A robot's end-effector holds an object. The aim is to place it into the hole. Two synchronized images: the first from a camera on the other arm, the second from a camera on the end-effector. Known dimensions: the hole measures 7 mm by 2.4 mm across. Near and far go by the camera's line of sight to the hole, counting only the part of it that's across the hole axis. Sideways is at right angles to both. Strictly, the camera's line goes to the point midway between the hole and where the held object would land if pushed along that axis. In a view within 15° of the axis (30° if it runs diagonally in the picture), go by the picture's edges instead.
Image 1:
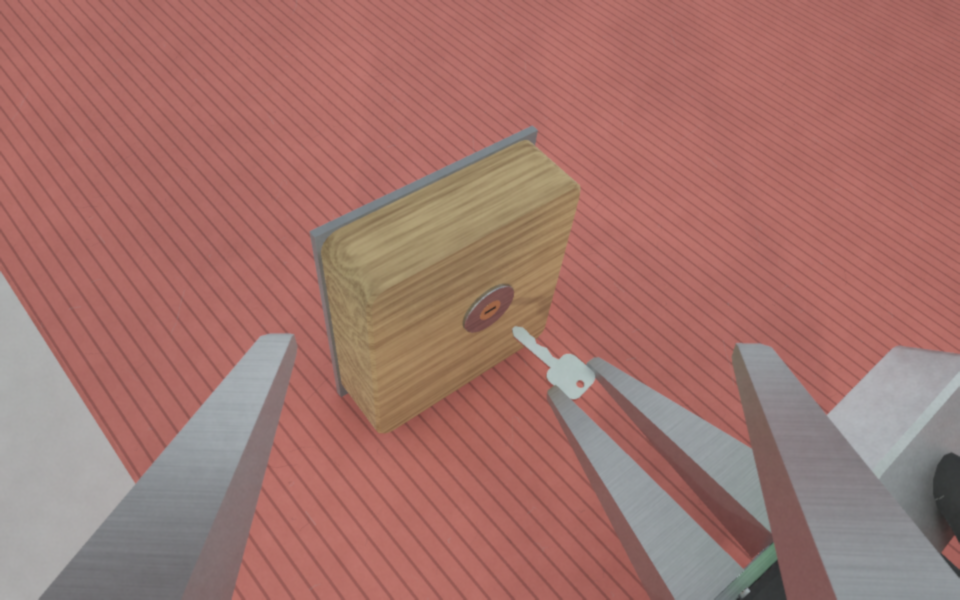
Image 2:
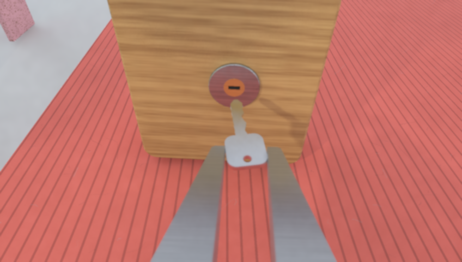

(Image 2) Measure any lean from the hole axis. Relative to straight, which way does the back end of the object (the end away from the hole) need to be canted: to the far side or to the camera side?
Camera side
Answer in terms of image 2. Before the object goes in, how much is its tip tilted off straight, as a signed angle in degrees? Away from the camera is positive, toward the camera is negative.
-5°
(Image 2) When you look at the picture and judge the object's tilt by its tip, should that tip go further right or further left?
The tip should go further right.
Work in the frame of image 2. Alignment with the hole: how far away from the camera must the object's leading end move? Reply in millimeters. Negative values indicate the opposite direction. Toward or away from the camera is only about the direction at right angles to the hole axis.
+2.1
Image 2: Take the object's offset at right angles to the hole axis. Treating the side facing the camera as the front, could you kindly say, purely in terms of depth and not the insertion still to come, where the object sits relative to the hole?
In front of it
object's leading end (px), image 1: (513, 328)
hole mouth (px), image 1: (490, 310)
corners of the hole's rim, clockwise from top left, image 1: (484, 312), (496, 305), (495, 308), (484, 315)
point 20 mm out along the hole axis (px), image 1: (516, 338)
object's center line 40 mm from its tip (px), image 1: (578, 384)
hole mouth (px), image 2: (234, 87)
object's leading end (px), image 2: (235, 100)
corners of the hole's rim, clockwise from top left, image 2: (228, 85), (240, 86), (240, 89), (228, 89)
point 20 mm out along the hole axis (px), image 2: (232, 108)
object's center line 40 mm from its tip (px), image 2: (247, 159)
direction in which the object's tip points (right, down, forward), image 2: [-0.12, -0.73, 0.67]
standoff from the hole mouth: 15.7 mm
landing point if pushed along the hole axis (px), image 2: (236, 85)
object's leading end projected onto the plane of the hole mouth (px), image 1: (492, 306)
